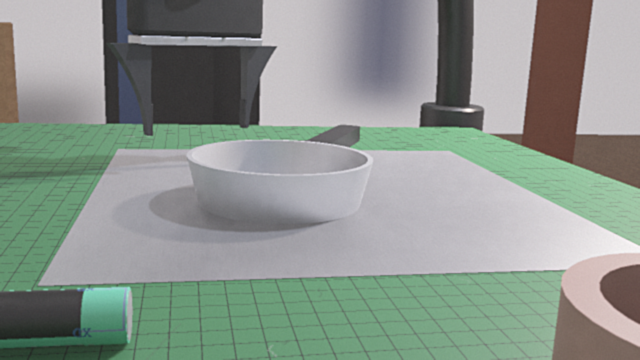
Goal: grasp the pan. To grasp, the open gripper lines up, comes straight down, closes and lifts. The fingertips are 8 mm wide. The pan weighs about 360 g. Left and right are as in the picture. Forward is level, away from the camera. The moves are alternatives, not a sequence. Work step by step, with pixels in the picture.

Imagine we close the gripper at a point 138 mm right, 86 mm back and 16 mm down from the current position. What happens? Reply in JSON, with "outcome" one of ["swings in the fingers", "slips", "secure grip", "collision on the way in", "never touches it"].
Open fingertips: (322, 186) and (408, 172)
Their height above the table: 15 mm
Way in: clear.
The fingers overlap it by 18 mm from their tips.
Width at the pads: 12 mm
Once gripped, the pads press on it about 25° from head-on.
Weight: about 360 g
Center of mass: (286, 181), 55 mm horizontally from the middle of where it's gripped
That's more twist than the pads can resist.
Answer: {"outcome": "swings in the fingers"}

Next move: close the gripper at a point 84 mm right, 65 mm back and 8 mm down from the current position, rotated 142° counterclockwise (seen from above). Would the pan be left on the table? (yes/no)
Open fingertips: (237, 158) and (353, 161)
Their height above the table: 23 mm
Way in: a finger hits the pan at (354, 149).
Answer: yes
